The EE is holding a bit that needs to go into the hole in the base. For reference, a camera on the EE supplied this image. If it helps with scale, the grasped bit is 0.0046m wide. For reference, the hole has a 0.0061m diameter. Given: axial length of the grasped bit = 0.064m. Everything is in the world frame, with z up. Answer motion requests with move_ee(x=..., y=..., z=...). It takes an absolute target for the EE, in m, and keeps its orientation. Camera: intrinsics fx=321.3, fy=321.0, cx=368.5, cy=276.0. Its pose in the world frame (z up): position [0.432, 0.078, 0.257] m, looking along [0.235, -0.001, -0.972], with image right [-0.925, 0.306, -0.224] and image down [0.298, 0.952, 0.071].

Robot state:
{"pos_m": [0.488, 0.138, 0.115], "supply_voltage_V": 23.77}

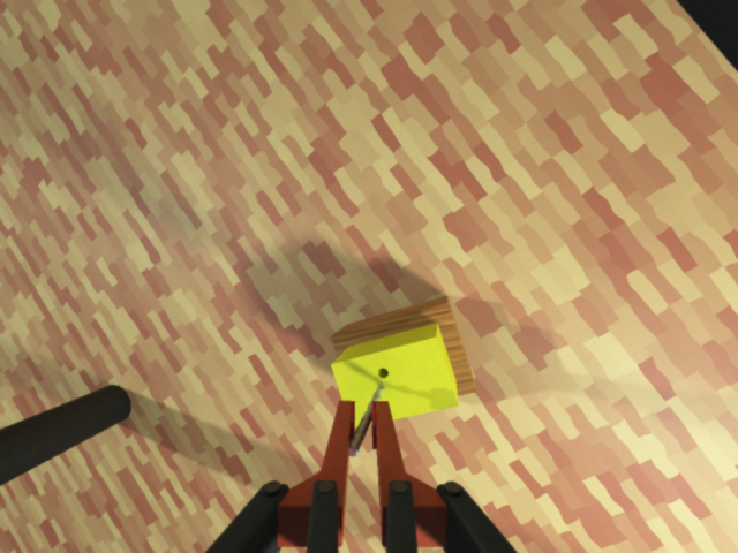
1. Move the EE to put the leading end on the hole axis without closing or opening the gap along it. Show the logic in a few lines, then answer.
Now at [0.488, 0.138, 0.115]
Move by [-0.002, -0.006, 0.000]
x: 0.488 - 0.002 = 0.486
y: 0.138 - 0.006 = 0.132
z: 0.115 + 0.000 = 0.115
Answer: move_ee(x=0.486, y=0.132, z=0.115)

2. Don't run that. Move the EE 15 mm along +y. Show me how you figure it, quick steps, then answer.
Now at [0.488, 0.138, 0.115]
Move by [0.000, 0.015, 0.000]
x: 0.488 + 0.000 = 0.488
y: 0.138 + 0.015 = 0.153
z: 0.115 + 0.000 = 0.115
Answer: move_ee(x=0.488, y=0.153, z=0.115)

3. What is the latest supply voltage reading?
23.77 V
